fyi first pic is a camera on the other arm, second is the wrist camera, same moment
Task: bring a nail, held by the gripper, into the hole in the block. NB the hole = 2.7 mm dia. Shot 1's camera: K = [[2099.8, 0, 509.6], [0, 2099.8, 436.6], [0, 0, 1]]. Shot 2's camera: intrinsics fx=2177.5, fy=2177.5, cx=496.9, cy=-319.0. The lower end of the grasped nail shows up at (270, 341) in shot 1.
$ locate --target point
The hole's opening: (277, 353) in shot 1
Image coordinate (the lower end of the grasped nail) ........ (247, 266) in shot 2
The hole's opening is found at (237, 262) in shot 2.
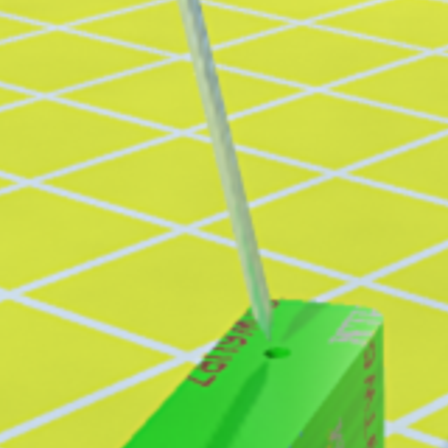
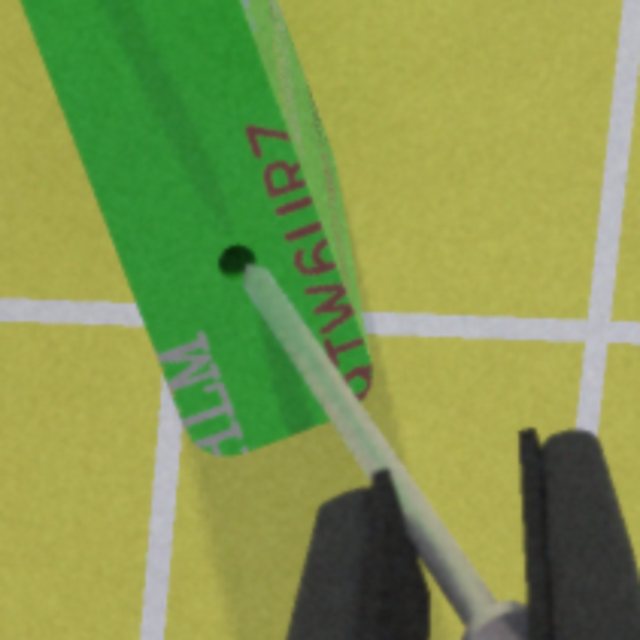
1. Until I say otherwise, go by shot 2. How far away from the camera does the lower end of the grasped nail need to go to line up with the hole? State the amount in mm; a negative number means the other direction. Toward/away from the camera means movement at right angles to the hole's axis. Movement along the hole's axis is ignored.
0
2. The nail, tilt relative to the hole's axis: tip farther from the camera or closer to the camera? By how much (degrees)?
2° farther
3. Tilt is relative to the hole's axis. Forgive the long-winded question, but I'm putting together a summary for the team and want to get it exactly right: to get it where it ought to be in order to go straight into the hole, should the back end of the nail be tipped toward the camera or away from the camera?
Away
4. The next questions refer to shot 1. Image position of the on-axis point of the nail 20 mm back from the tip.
(222, 140)
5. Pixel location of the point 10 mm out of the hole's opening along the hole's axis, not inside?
(274, 255)
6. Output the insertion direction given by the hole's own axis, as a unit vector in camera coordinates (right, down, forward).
[-0.02, 0.90, 0.43]
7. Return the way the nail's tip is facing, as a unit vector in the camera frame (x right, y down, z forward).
[0.18, 0.92, 0.36]
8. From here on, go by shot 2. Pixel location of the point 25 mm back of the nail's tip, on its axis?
(344, 410)
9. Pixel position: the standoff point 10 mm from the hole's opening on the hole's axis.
(240, 323)
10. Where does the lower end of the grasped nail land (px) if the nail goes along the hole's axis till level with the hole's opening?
(247, 259)
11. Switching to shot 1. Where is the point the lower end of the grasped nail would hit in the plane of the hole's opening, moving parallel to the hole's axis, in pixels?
(270, 352)
